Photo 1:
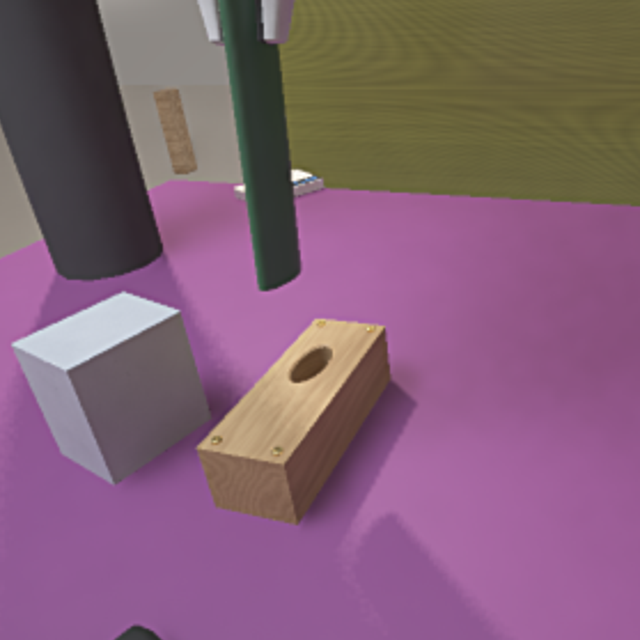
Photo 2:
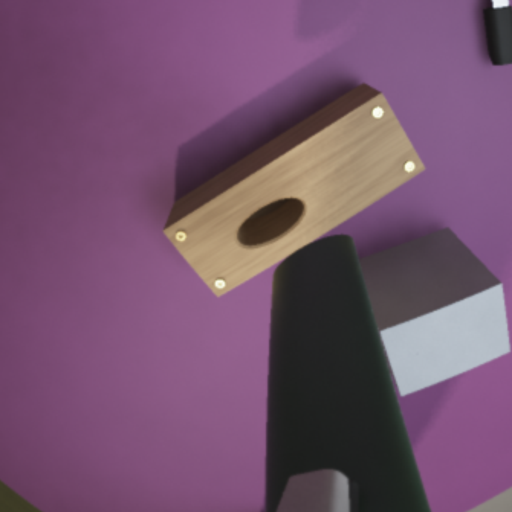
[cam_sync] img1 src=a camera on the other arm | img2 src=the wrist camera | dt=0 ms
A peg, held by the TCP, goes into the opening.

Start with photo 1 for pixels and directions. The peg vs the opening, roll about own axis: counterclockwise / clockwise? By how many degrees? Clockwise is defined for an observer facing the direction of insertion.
1 degree clockwise

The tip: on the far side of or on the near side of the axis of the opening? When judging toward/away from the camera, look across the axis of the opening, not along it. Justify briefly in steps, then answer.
Photo 1: tip at [280, 278], opening at [311, 362]
Photo 2: tip at [312, 260], opening at [270, 223]
Let g be the gap along the axis, d the offset away from photo 1's camera, and s the offset to the right in photo 1
s ≈ -6.2 mm
In photo 1 it looks 35.2 mm out along the axis: 0.85 g + 0.52 d + 0.01 s = 35.2
In photo 2 it looks 12.5 mm out along the axis: 0.41 g + 0.8 d - 0.44 s = 12.5
Solving: g = 49.5 mm, d = -13.2 mm
Answer: near side

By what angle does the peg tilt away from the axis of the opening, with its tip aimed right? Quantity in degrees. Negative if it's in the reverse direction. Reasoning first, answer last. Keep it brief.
Tip at [280, 278]
50 mm back along its center line: [265, 148]
If it were straight, that would be at [255, 150]
The difference has a component of 9.6 px right
At about 2.84 px/mm, that's 9.6 / 2.84 = 3.4 mm
Its tail end leans asin(3.4 / 50) = 4° that way, so its tip points left
Answer: -4

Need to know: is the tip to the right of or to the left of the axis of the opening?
left

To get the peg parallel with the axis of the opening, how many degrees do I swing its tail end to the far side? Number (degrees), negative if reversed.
-3

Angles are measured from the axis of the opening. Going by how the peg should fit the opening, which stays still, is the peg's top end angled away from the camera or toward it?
The top end is angled 3 degrees away from the camera.
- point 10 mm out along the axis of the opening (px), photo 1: [308, 343]
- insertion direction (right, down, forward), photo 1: [0.07, 0.85, 0.52]
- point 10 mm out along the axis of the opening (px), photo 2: [271, 233]
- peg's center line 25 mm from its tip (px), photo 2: [317, 307]
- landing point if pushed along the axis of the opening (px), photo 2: [297, 201]
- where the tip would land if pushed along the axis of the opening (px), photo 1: [300, 380]

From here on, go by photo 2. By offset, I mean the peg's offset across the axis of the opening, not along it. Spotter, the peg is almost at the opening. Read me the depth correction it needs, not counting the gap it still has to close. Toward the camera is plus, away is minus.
-7.4 mm

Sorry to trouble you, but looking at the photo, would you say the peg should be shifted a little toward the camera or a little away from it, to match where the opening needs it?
away
